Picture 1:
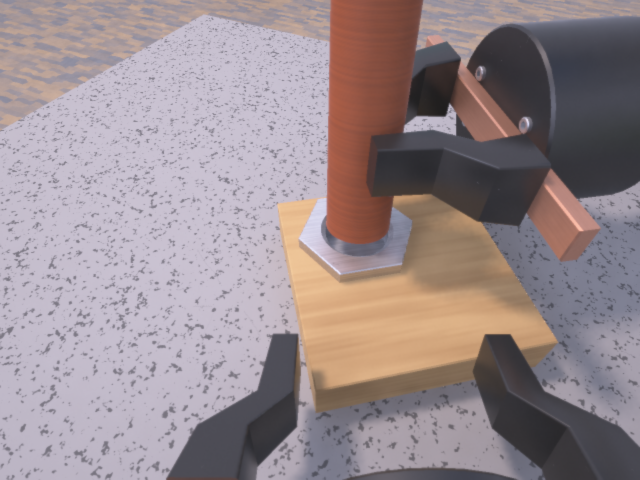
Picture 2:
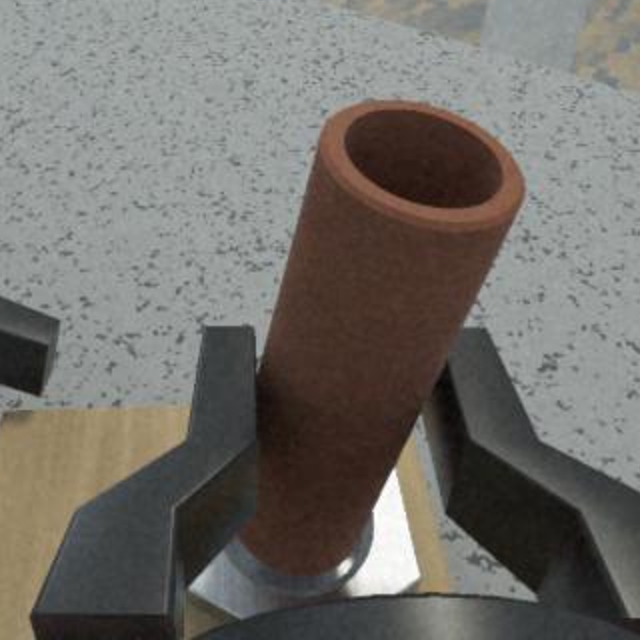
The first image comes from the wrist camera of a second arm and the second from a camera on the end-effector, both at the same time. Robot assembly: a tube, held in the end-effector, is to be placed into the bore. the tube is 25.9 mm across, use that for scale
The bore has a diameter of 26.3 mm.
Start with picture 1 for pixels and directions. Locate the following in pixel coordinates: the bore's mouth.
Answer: (357, 228)

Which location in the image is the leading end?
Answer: (357, 223)

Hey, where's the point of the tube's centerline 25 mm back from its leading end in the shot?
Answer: (362, 170)

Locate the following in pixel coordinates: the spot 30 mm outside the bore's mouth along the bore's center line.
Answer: (363, 171)

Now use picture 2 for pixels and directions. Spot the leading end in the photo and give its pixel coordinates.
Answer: (294, 505)

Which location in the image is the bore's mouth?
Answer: (294, 515)

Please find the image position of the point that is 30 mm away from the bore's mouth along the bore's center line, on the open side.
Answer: (303, 418)

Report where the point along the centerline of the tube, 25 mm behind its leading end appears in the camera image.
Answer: (322, 428)

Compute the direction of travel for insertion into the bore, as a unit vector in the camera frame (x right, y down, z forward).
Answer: [0.01, 0.80, 0.60]

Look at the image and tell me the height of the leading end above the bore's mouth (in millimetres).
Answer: 3

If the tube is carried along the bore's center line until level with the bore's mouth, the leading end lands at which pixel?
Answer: (293, 515)

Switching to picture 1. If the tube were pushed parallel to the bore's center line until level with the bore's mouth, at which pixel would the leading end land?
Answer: (357, 229)

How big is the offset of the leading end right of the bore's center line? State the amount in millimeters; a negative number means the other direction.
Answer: 0

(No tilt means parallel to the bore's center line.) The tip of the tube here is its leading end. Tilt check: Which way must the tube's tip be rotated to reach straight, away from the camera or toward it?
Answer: The tip must be rotated 8° away from the camera.

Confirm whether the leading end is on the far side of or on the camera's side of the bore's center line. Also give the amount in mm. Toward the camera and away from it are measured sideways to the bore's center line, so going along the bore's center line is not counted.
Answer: 0 mm

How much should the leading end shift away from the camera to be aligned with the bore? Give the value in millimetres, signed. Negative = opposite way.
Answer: 0

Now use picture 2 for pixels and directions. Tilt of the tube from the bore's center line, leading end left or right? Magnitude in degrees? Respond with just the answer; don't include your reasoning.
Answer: 8° left

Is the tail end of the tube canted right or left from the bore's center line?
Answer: Right
